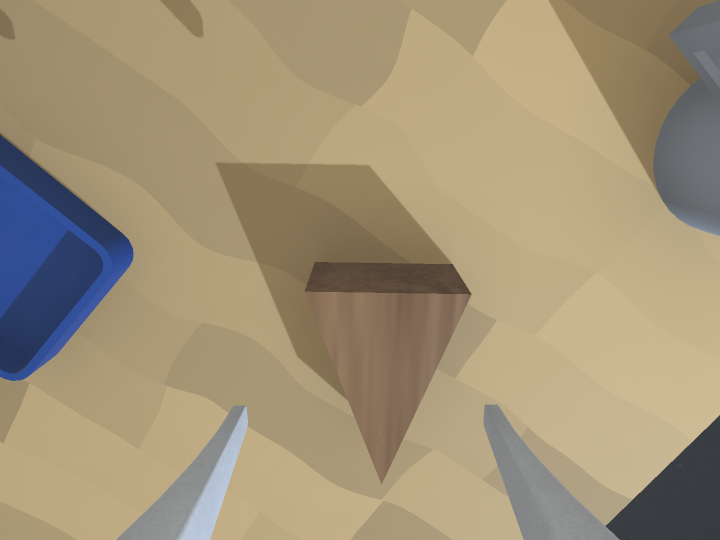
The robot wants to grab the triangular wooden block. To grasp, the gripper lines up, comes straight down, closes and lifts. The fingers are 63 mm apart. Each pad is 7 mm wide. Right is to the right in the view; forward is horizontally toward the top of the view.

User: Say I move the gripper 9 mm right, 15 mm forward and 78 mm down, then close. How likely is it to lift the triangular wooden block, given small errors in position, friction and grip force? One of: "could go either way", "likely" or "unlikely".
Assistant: could go either way
